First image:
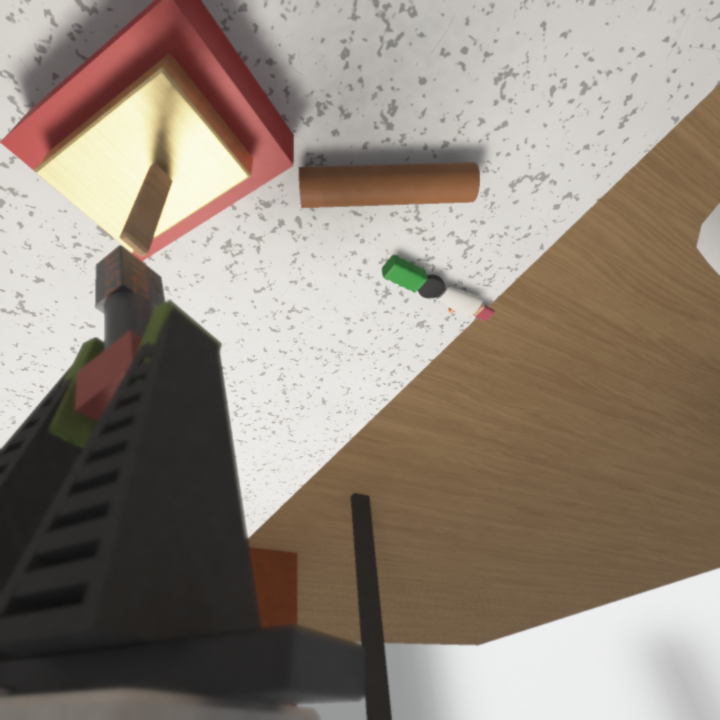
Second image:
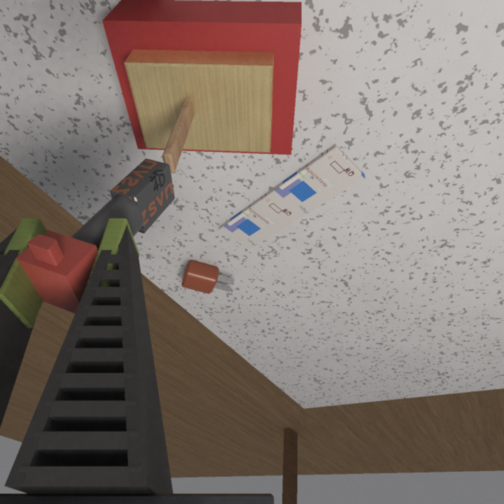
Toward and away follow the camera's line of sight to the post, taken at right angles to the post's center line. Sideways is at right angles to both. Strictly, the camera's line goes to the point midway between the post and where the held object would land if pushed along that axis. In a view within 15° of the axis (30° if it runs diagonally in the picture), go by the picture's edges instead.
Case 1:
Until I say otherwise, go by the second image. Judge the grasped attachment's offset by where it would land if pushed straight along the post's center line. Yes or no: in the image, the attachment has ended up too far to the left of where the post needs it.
Yes

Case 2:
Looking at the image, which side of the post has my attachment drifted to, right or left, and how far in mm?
Left, 0.8 mm

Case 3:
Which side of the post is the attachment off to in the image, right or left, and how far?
Left, 0.8 mm

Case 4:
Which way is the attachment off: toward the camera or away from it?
Toward the camera, 1.5 mm.

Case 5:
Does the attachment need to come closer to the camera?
No.

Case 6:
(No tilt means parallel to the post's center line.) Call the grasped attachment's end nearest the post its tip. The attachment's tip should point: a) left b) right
a

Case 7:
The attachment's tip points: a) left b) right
b

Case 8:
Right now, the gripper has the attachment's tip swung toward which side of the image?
Right
